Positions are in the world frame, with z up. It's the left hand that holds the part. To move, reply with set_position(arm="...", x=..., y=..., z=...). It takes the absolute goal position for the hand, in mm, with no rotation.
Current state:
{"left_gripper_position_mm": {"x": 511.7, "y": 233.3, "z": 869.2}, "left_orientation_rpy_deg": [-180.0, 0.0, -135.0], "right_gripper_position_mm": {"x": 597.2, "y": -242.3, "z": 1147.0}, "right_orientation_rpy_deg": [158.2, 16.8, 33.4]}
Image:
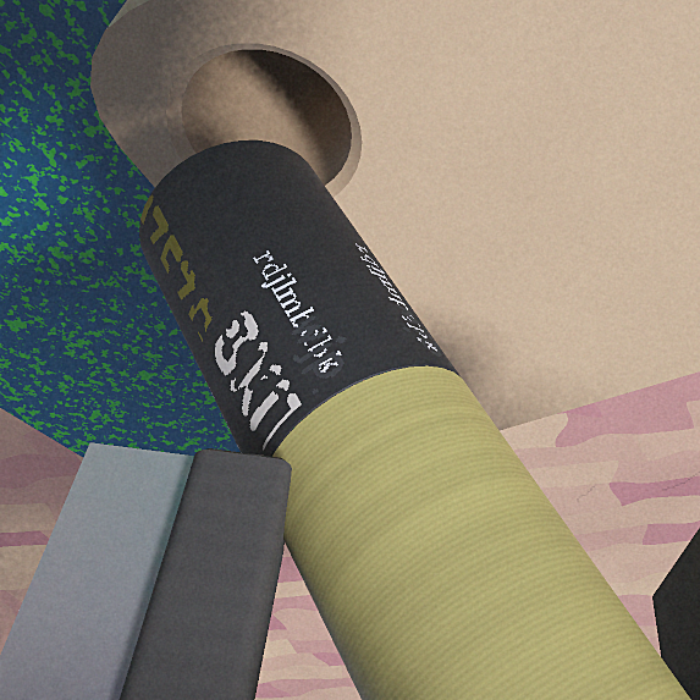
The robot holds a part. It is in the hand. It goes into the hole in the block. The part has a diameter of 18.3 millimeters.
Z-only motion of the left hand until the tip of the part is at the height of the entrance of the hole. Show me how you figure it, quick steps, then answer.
Now at {"x": 511.7, "y": 233.3, "z": 869.2}
Move by {"x": 0.0, "y": 0.0, "z": -17.4}
x: 511.7 + 0.0 = 511.7
y: 233.3 + 0.0 = 233.3
z: 869.2 - 17.4 = 851.8
=> set_position(arm="left", x=511.7, y=233.3, z=851.8)
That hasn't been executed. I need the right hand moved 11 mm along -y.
set_position(arm="right", x=597.2, y=-253.3, z=1147.0)
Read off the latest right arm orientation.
[158.2, 16.8, 33.4]
